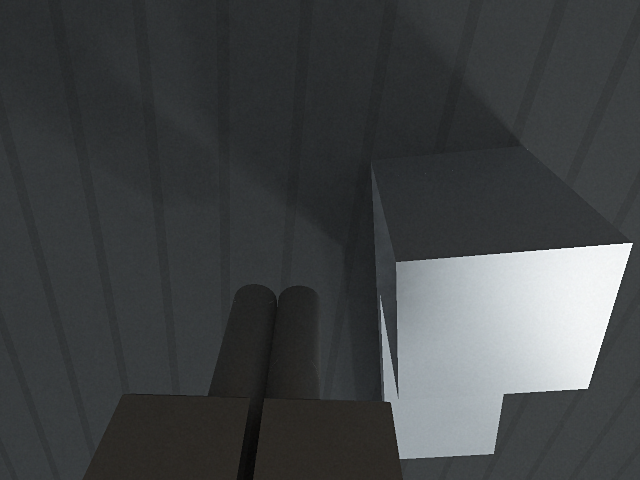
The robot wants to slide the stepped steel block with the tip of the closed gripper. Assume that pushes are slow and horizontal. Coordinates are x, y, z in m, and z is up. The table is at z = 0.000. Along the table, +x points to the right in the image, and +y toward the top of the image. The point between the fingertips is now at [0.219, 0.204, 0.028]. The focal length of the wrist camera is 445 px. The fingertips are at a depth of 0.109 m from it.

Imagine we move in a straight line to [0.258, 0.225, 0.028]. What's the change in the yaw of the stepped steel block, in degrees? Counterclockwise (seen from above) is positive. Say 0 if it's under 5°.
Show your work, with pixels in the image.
The push goes from [278, 309] to [448, 233].
In the image, it goes mostly right.
The center of mass is at [455, 308]. Projected to the push's height, it's at [465, 334].
The push's line passes above the center of mass.
Pushing right, above the center of mass, turns it clockwise.
Answer: -24
